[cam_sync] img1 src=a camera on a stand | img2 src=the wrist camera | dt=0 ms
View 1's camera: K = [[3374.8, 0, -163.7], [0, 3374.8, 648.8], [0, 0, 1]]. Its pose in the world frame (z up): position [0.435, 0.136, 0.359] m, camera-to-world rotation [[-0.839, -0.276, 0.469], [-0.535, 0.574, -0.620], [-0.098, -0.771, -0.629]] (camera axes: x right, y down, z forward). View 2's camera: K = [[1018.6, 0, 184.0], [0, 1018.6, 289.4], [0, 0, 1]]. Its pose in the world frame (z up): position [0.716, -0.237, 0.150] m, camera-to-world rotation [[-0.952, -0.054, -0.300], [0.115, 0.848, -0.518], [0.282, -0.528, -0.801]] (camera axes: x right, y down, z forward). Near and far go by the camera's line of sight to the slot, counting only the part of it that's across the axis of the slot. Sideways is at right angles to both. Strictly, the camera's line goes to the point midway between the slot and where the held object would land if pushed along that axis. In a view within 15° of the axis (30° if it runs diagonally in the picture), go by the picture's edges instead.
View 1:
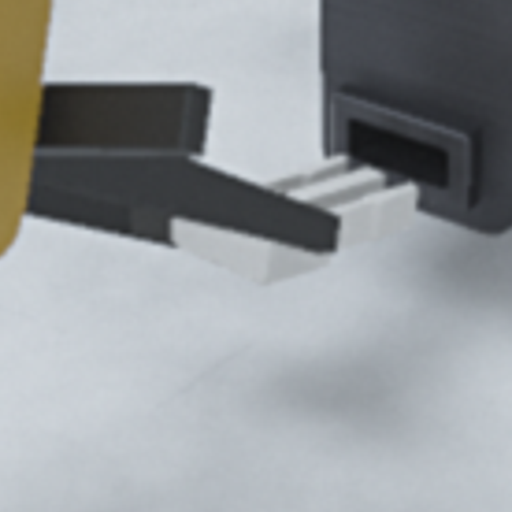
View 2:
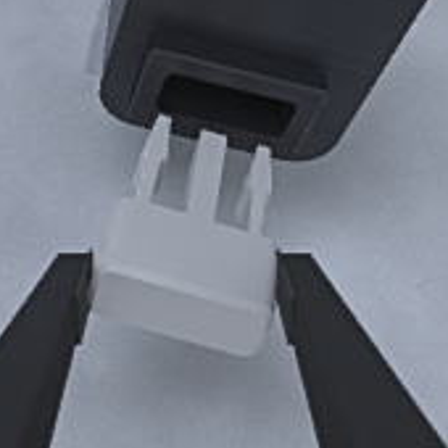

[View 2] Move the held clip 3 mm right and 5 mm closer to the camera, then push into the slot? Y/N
No. Swing the held clip's rear end 4° right and 14° farther from the camera, pivoting on its tip. Then make that move, and push it straight in.
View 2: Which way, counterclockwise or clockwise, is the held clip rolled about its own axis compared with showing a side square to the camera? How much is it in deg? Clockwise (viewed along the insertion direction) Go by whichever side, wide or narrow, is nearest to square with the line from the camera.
clockwise, 8°
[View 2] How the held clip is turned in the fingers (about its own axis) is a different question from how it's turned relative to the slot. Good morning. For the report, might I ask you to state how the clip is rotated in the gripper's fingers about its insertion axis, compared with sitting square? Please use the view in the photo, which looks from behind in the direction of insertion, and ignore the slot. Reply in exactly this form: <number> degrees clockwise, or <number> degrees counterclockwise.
16 degrees clockwise
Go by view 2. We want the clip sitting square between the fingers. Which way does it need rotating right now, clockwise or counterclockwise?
It needs rotating counterclockwise, by 16°.
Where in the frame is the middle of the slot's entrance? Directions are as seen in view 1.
(397, 153)
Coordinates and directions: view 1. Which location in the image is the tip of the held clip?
(375, 190)
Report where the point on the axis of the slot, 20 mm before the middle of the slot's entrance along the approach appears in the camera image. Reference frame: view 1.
(332, 203)
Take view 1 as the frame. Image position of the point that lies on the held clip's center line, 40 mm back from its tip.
(220, 239)
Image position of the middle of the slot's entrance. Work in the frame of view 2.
(226, 106)
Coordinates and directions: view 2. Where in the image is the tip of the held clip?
(208, 150)
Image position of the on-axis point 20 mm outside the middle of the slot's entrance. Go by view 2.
(223, 201)
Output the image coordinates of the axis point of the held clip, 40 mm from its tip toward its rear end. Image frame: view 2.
(178, 314)
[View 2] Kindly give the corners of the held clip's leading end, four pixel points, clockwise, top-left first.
(158, 114), (270, 148), (256, 184), (147, 151)
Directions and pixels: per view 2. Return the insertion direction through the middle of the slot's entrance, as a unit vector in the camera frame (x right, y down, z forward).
[0.04, -0.83, 0.56]
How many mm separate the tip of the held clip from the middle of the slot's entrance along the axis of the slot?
5 mm
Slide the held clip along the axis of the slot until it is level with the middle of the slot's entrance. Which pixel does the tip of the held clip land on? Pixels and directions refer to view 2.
(209, 127)
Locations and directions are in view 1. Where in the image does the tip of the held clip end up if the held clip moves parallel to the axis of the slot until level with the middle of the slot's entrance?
(392, 178)
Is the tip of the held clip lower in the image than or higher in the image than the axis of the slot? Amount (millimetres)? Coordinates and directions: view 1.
lower, 3 mm
